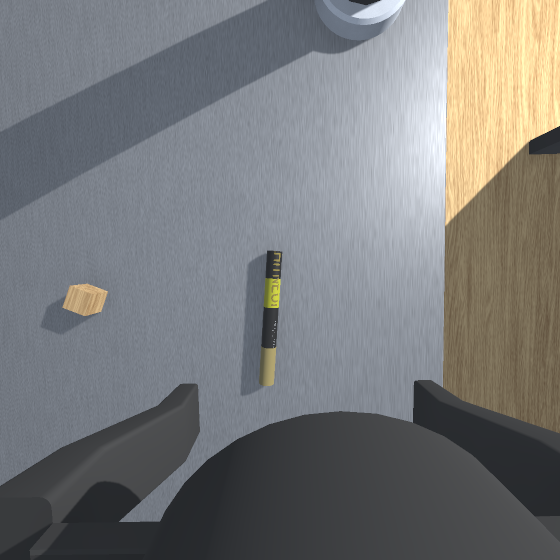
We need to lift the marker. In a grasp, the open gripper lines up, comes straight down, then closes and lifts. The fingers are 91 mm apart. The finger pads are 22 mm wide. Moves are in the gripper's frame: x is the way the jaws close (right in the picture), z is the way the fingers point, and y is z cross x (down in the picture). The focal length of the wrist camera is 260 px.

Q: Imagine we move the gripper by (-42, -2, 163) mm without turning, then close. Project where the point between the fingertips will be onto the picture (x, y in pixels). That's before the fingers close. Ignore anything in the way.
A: (250, 319)

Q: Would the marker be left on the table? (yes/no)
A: no

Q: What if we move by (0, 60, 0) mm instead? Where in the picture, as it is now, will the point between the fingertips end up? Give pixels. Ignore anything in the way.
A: (307, 538)

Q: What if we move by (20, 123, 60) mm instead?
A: (327, 530)

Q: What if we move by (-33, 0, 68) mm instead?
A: (247, 352)

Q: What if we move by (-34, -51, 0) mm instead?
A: (222, 289)
